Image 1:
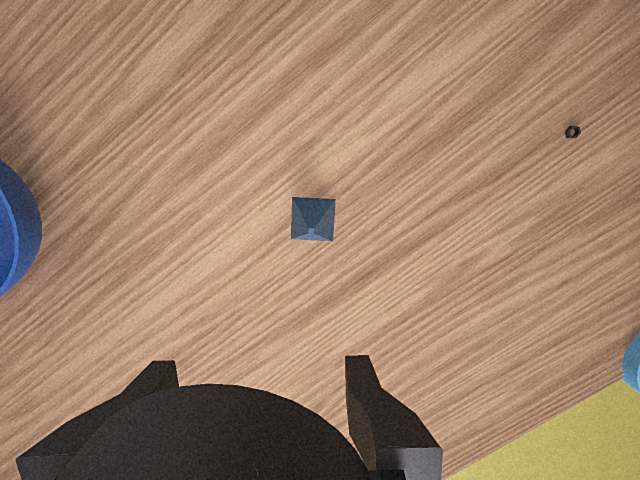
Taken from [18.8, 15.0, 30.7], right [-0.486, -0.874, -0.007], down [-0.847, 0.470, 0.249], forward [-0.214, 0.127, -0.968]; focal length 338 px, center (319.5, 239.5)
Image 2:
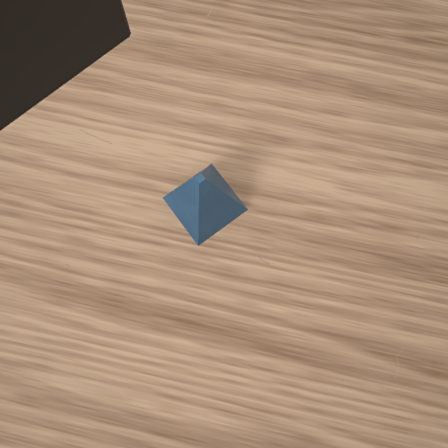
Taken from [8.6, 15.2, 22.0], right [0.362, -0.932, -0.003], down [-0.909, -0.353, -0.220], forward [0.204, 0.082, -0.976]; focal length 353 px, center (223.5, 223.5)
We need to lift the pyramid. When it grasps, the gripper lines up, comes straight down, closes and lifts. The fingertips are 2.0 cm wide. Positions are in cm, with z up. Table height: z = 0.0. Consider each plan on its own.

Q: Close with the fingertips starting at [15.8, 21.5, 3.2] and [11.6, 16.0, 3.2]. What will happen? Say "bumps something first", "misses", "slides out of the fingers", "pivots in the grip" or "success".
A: success

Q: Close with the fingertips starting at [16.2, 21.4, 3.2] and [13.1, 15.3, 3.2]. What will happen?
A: It's held firmly, and lifts cleanly.

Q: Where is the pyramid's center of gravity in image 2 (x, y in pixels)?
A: [203, 197]

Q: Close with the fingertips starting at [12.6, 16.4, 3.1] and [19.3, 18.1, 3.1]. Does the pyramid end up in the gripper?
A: No

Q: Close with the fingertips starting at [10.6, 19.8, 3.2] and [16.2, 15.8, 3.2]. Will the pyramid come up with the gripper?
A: Yes.

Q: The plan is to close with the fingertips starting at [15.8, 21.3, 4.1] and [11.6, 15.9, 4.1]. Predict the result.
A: It's held firmly, and lifts cleanly.

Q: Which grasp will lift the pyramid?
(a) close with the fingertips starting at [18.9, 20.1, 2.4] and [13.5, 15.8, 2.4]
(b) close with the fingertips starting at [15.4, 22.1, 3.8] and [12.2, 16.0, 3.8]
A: (b)
